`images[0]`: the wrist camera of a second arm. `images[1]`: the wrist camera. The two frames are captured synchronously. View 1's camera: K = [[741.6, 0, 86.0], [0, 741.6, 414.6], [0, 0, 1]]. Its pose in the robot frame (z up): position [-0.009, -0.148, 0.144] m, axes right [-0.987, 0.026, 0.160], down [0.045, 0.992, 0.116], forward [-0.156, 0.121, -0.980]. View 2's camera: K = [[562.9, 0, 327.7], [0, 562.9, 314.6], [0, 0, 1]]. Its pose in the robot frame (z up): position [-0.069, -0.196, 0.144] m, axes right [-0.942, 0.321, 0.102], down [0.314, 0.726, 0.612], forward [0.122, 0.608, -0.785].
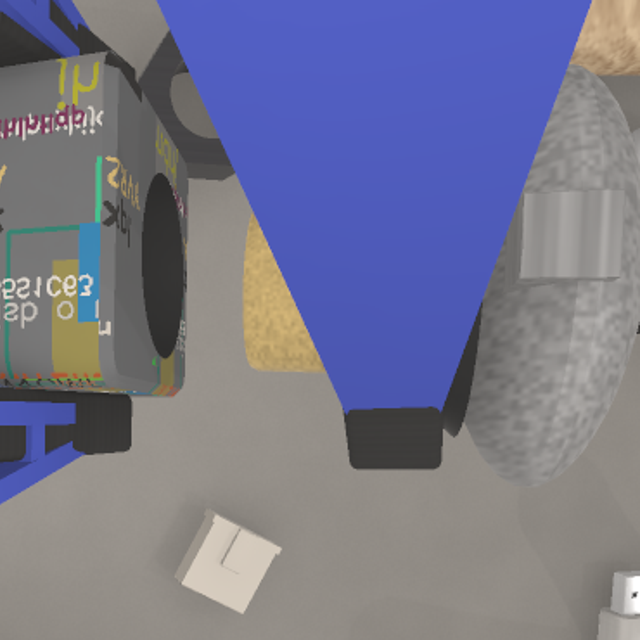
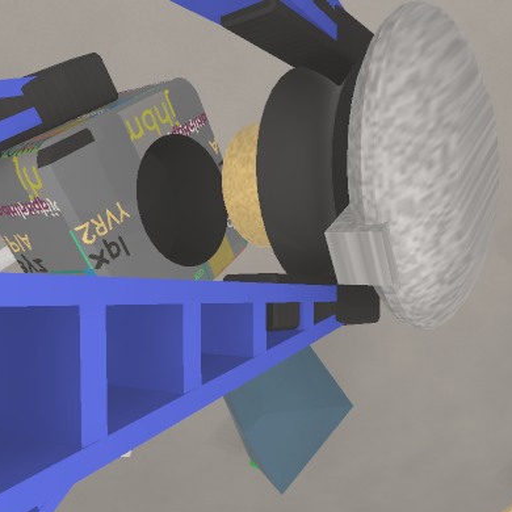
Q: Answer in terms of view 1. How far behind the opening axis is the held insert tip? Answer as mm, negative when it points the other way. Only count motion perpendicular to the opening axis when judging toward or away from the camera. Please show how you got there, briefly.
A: View 1: tip at [254, 288], opening at [164, 267]
View 2: tip at [258, 187], opening at [186, 201]
Let g be the gap along the axis, d the offset away from view 1's camera, and s the offset downward in view 1
s ≈ 3.4 mm
In view 1 it looks 12.8 mm out along the axis: 0.97 g + 0.22 d = 12.8
In view 2 it looks -1.2 mm across the axis (down is positive): -0.54 d + 0.84 s = -1.2
Solving: g = 11.5 mm, d = 7.5 mm
So: 7.5

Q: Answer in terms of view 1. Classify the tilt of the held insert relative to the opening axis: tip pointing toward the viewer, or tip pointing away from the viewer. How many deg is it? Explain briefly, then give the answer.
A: If it were straight, the held insert would be seen about 84° from end-on
It's seen about 82° from end-on
Its rear end leans 84 - 82 = 2° toward the viewer, so its tip points away from the viewer
So: 2 degrees away

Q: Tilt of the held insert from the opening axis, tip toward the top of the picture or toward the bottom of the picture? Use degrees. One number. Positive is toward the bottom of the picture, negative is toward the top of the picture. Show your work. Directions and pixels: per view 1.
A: Tip at [254, 288]
30 mm back along its center line: [488, 286]
If it were straight, that would be at [488, 279]
The difference has a component of 7.0 px toward the bottom of the picture
At about 7.79 px/mm, that's 7.0 / 7.79 = 0.9 mm
Its rear end leans asin(0.9 / 30) = 2° that way, so its tip points toward the top of the picture
So: -2

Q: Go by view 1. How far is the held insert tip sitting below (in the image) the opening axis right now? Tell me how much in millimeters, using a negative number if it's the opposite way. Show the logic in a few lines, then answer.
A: Tip at [254, 288], opening at [164, 267]
Gap along the axis ≈ 11.4 mm
Pushed straight in, it lands at [177, 291]
Its miss has a component of 24.2 px toward the bottom of the picture
Scale that way ≈ 7.06 px/mm
Offset = 24.2 / 7.06 = 3.4 mm
So: 3.4
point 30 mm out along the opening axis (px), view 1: [399, 255]
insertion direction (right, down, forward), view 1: [-0.94, -0.02, 0.33]
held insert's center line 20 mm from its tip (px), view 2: [350, 180]
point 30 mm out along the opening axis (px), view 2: [322, 186]
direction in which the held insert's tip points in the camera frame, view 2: [-0.88, -0.05, 0.47]
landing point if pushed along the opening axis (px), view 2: [213, 192]
